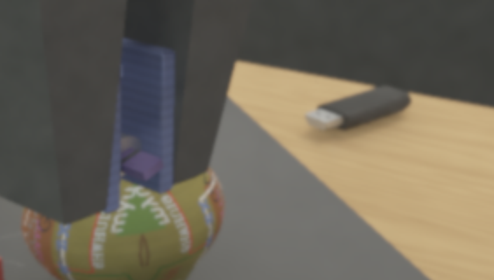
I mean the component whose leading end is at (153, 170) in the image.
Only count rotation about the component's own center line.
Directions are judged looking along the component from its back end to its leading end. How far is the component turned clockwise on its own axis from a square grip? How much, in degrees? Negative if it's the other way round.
17

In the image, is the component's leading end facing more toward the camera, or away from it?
Toward
